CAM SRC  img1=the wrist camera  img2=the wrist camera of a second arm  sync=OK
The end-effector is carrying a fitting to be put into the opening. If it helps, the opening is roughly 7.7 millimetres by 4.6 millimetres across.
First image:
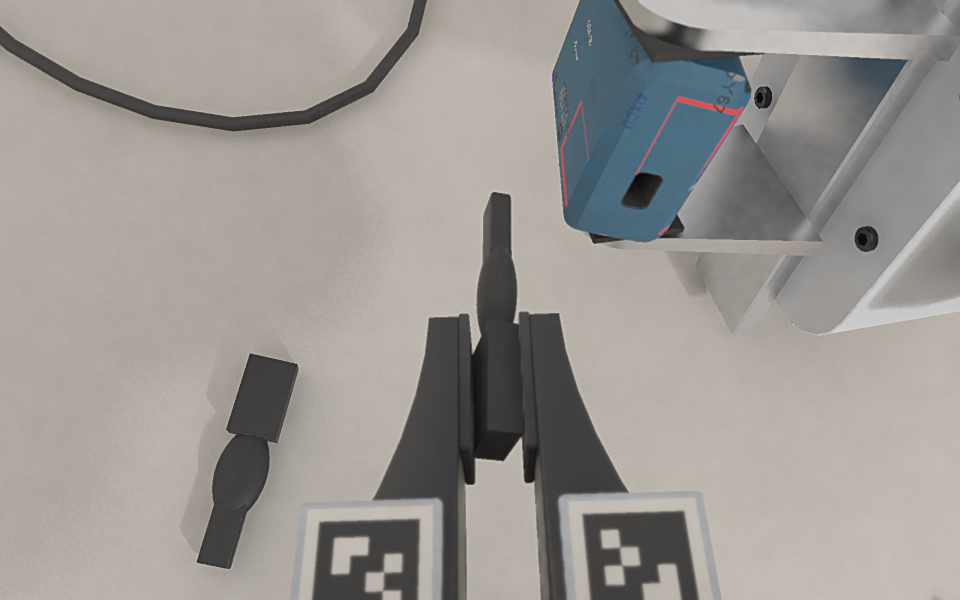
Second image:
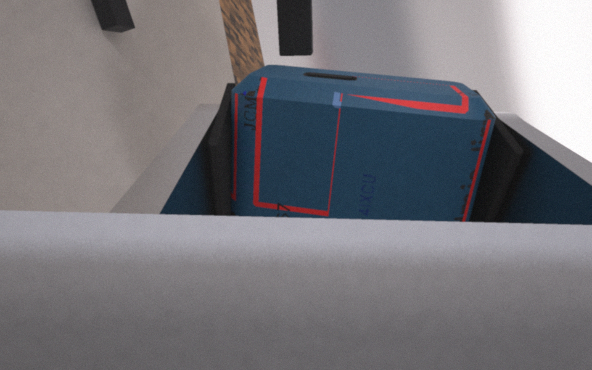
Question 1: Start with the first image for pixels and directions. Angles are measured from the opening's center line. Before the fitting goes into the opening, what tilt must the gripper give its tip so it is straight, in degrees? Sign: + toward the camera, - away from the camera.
-6.3°
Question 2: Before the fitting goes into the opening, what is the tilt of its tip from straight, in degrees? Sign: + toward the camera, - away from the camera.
+6.3°
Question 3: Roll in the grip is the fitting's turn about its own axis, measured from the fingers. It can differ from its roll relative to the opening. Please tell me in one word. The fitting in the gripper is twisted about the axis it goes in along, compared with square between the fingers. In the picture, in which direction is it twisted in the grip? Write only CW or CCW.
CW
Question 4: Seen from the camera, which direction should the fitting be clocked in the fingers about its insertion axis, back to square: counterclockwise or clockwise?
counterclockwise
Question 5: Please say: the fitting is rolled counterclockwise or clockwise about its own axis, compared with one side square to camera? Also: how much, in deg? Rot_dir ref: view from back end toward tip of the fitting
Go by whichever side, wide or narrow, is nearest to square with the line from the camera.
Clockwise, 14.1°
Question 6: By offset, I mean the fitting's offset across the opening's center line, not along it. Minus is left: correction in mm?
25 mm
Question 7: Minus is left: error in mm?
-25 mm
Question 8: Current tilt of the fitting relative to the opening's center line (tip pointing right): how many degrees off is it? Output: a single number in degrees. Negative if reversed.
1.1
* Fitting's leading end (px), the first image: [497, 204]
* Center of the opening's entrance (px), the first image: [641, 191]
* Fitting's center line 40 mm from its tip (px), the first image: [496, 414]
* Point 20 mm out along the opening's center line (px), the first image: [657, 278]
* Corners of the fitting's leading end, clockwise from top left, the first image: [491, 190], [512, 194], [502, 218], [482, 215]
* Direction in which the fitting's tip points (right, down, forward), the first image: [0.02, -0.84, 0.55]
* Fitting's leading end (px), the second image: [296, 54]
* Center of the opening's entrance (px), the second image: [330, 76]
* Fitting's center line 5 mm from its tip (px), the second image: [295, 29]
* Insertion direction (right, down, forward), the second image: [-0.07, 0.92, 0.38]
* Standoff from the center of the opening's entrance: 0 mm
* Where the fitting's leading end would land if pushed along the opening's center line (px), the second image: [296, 57]
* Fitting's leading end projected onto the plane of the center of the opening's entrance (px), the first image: [497, 203]
